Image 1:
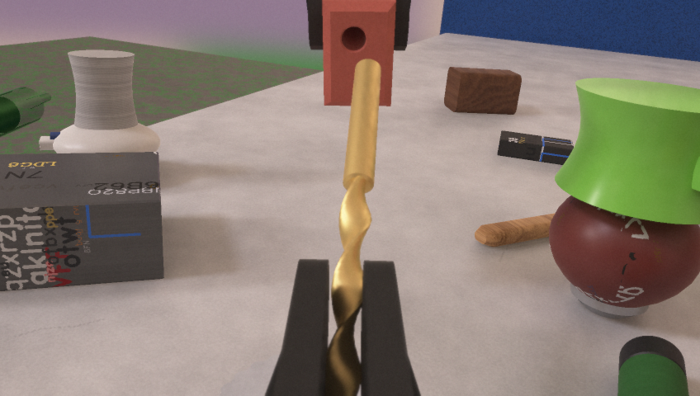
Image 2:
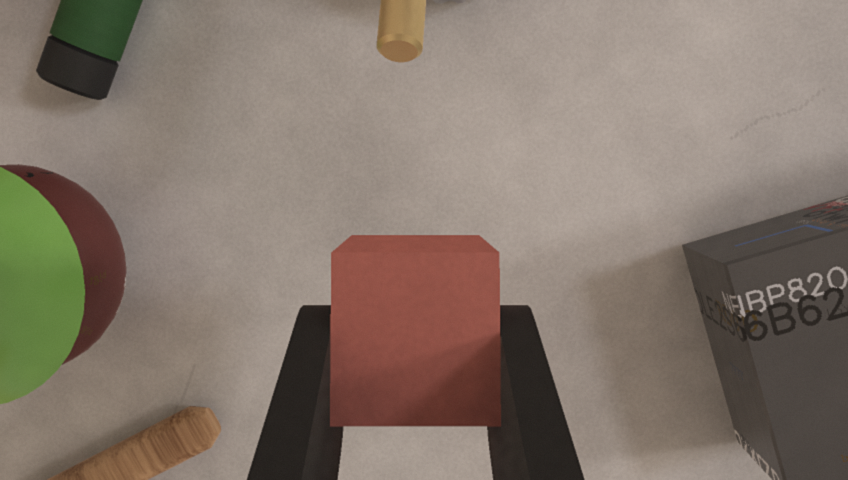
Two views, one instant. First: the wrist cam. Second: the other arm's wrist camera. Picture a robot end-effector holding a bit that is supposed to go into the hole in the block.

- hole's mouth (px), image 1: (353, 39)
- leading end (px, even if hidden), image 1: (368, 68)
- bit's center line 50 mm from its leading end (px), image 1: (353, 239)
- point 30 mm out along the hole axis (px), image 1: (353, 80)
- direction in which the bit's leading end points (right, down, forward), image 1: [0.08, -0.75, 0.66]
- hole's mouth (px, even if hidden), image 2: (425, 238)
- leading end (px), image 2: (399, 51)
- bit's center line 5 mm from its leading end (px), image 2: (401, 19)
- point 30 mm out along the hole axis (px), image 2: (425, 9)
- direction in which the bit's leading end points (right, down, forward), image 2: [-0.06, 0.94, -0.35]
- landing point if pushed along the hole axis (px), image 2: (398, 238)
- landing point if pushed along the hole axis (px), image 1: (366, 36)
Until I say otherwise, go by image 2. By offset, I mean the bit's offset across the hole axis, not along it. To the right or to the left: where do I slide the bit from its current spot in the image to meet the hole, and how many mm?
To the right, 3.4 mm
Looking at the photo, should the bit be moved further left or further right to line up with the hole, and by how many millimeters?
Further right, 3.4 mm
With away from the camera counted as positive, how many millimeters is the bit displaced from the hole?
-0.7 mm
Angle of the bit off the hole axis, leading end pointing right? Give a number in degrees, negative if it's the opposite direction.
-4
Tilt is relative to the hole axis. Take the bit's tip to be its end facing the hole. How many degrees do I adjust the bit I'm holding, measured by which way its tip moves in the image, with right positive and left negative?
4°
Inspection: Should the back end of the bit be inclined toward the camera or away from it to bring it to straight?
The back end should be inclined 17° toward the camera.
